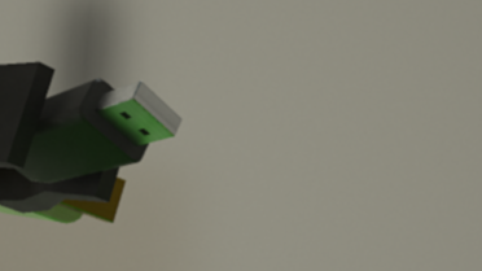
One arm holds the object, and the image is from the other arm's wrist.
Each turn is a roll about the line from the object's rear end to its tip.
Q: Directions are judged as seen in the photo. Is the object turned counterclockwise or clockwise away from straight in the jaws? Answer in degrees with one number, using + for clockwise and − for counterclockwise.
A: +16
